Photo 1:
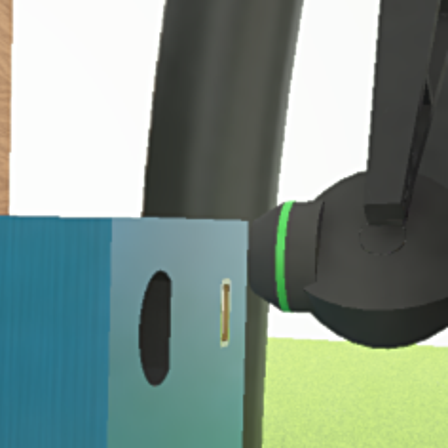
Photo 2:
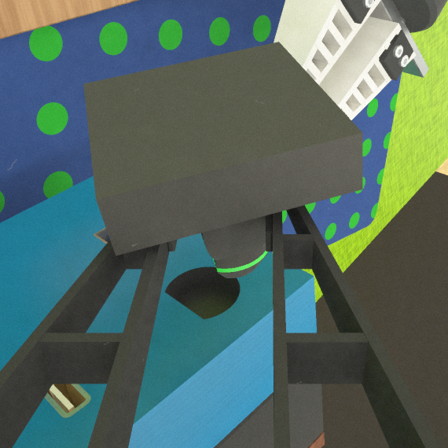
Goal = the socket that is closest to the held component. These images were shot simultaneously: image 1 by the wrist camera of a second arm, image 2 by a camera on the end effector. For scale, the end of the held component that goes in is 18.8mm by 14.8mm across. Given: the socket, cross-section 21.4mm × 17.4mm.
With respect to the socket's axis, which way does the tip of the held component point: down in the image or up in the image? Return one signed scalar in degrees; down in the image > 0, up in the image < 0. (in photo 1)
0.7
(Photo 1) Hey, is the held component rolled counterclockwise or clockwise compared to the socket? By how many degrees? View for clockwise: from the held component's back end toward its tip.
29.7° clockwise
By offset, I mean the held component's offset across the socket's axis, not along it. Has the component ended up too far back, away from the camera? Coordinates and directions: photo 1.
No
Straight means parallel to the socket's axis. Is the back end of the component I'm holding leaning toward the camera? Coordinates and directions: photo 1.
No.
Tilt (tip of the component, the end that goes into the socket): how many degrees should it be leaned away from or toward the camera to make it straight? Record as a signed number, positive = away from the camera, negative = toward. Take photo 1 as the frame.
2.3°
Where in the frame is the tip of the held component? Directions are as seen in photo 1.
(255, 256)
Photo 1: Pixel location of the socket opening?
(158, 328)
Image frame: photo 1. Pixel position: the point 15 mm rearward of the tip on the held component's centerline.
(352, 258)
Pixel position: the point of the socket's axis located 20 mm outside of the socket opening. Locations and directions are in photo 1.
(274, 336)
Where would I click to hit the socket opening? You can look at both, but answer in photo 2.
(201, 292)
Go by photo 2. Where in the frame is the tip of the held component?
(234, 260)
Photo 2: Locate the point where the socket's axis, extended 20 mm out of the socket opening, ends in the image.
(190, 235)
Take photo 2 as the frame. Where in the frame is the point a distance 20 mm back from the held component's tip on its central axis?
(222, 196)
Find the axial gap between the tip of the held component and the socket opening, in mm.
17
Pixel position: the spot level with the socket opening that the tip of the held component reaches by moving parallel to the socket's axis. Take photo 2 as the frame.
(242, 309)
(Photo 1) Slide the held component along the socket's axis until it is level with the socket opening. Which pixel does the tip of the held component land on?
(156, 253)
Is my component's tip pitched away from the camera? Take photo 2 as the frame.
Yes.
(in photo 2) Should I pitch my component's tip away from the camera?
No.
